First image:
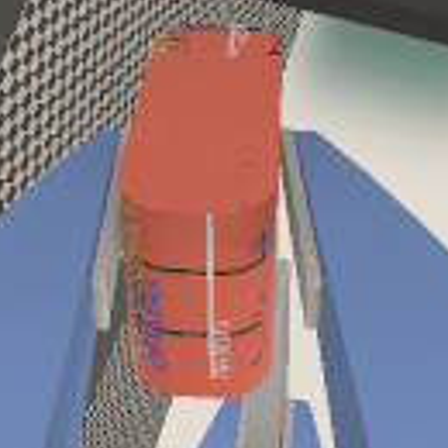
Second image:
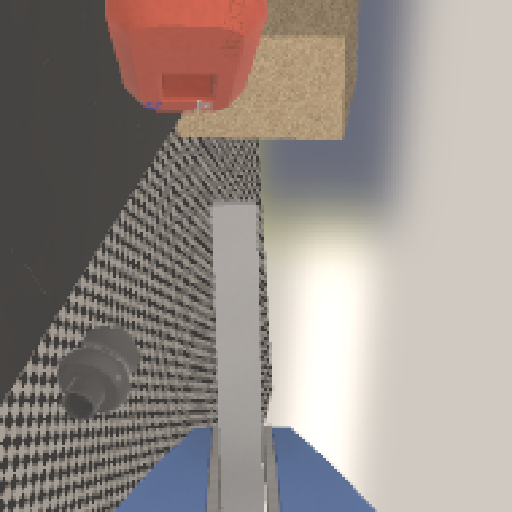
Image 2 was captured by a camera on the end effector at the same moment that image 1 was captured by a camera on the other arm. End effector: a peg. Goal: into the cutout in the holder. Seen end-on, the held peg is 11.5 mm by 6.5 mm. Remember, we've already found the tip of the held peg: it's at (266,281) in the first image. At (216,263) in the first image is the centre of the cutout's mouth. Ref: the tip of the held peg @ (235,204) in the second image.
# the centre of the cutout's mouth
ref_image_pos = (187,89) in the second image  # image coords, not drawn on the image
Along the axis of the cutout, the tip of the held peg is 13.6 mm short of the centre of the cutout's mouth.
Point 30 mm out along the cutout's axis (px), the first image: (218,402)
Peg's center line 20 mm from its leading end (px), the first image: (266,362)
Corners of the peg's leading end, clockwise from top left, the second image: (216,201), (252,200), (252,206), (219,207)
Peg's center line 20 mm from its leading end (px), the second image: (239,337)
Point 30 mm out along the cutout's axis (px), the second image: (193,316)
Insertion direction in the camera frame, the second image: [-0.02, -0.99, -0.11]
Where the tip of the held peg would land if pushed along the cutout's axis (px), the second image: (233,110)
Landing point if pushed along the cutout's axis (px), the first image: (267,216)

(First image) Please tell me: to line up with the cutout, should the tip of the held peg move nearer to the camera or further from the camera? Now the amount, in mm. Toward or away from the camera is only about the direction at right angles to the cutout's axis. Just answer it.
10 mm nearer

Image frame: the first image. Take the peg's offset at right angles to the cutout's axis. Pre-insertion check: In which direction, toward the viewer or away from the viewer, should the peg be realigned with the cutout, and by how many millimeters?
Toward the viewer, 10 mm

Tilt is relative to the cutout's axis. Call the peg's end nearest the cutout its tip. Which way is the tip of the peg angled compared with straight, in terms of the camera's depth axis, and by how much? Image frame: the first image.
Toward the camera, 2°

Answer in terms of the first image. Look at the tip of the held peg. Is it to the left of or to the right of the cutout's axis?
Right

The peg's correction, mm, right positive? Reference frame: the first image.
-7 mm

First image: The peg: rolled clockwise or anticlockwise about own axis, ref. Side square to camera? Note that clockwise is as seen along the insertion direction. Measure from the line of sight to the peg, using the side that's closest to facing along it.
Anticlockwise
